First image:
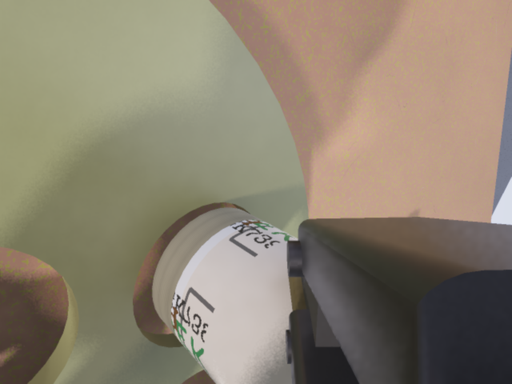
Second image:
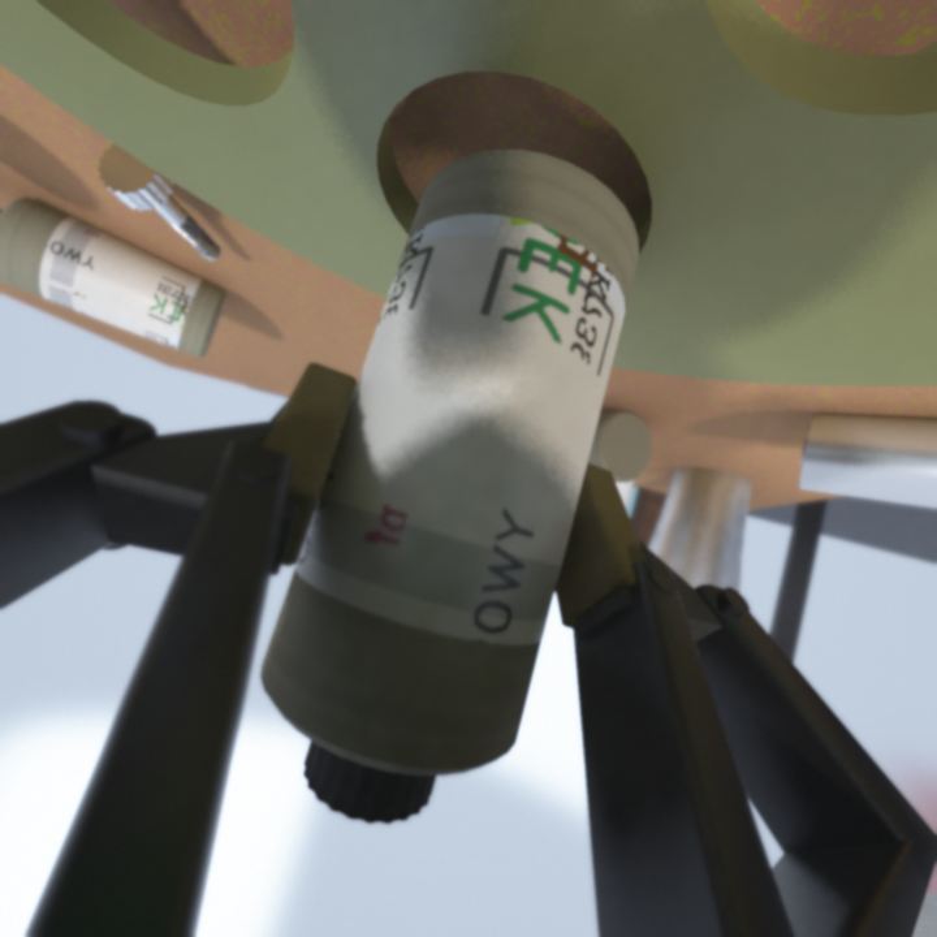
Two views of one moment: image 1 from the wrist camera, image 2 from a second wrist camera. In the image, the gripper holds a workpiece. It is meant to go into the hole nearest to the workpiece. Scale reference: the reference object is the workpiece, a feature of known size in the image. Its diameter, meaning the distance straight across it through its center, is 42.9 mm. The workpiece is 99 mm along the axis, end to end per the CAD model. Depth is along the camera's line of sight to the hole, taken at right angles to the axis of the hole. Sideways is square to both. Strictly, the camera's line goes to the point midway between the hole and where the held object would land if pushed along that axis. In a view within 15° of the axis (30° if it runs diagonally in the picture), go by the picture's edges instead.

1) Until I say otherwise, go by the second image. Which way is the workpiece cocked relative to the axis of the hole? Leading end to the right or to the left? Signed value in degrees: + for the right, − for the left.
0

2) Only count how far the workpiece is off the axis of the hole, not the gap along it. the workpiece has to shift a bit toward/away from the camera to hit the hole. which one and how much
toward, 1.3 mm

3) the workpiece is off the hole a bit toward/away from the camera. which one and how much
away, 1.3 mm

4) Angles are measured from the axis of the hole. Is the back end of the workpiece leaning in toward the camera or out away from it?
toward

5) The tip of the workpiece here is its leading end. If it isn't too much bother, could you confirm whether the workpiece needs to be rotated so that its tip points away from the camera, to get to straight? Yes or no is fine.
No
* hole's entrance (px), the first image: (206, 275)
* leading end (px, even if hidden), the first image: (210, 266)
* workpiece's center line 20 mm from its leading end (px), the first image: (250, 297)
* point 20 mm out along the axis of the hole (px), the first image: (246, 305)
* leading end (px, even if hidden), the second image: (526, 243)
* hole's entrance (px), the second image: (508, 219)
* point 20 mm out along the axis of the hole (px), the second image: (479, 313)
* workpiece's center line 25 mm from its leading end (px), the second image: (492, 359)
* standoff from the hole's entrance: 2.6 mm
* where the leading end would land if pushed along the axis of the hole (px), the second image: (529, 231)
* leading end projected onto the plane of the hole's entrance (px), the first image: (205, 263)

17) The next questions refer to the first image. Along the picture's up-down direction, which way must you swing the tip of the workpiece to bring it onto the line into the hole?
Downward

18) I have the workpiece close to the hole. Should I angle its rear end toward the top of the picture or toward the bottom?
Top

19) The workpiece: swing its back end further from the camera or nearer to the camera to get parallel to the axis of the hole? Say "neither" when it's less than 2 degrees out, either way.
neither

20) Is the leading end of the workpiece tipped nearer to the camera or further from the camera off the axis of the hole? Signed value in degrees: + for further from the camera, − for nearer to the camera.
+1
